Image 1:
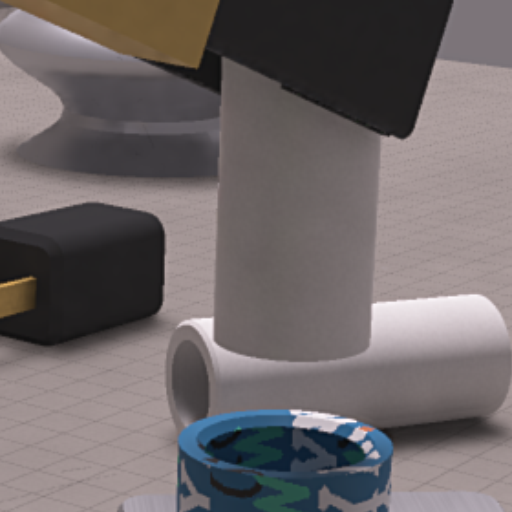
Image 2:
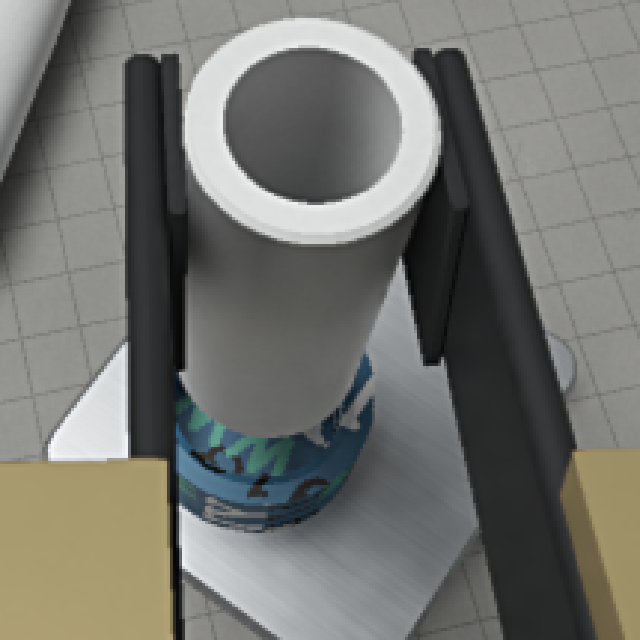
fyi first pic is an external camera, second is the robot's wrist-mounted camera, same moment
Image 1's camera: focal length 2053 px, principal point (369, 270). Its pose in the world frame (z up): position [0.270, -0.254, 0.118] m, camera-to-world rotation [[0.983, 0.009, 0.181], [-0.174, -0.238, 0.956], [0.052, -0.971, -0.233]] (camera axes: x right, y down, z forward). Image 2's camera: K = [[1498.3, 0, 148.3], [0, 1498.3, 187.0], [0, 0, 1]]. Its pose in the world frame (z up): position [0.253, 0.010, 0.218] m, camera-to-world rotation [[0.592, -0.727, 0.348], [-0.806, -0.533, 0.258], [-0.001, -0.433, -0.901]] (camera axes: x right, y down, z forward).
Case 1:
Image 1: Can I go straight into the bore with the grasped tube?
Yes. It's lined up and straight, so guide it straight in.
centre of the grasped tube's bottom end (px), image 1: (291, 339)
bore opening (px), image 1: (285, 442)
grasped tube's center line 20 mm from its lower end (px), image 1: (297, 208)
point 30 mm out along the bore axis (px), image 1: (294, 247)
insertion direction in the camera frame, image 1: [-0.05, 0.97, 0.23]
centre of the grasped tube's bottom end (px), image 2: (266, 348)
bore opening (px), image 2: (257, 388)
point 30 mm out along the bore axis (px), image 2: (273, 309)
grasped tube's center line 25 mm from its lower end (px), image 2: (281, 273)
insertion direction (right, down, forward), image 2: [0.00, 0.43, 0.90]
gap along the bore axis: 16.0 mm
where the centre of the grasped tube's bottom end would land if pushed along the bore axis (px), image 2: (258, 387)
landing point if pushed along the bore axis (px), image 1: (286, 442)
